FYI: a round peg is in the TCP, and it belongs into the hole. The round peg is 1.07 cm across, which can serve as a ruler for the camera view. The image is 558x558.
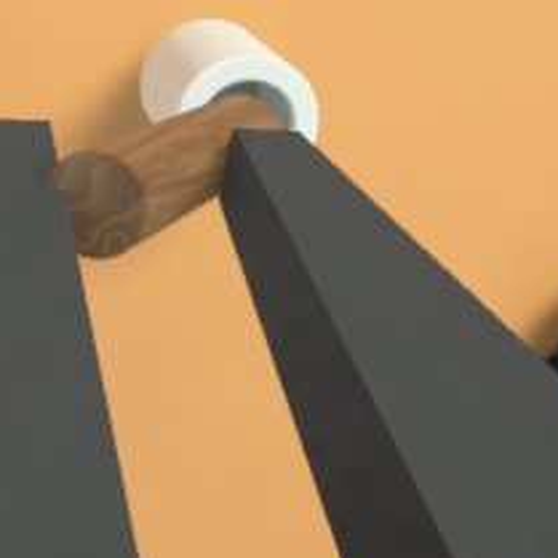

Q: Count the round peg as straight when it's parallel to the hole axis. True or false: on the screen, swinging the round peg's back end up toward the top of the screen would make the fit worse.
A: True
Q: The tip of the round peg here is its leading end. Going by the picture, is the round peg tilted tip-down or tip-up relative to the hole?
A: tip-down
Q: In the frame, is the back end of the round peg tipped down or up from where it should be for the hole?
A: up
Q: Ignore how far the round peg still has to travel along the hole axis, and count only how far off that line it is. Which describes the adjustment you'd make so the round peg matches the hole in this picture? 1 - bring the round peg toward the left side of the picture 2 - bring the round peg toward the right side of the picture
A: 2
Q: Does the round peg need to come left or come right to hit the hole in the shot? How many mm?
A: Right, 1.8 mm
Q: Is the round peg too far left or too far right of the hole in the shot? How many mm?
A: Left, 1.8 mm
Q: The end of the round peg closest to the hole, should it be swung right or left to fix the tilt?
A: It should be swung left.
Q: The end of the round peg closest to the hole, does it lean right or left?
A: It leans right.
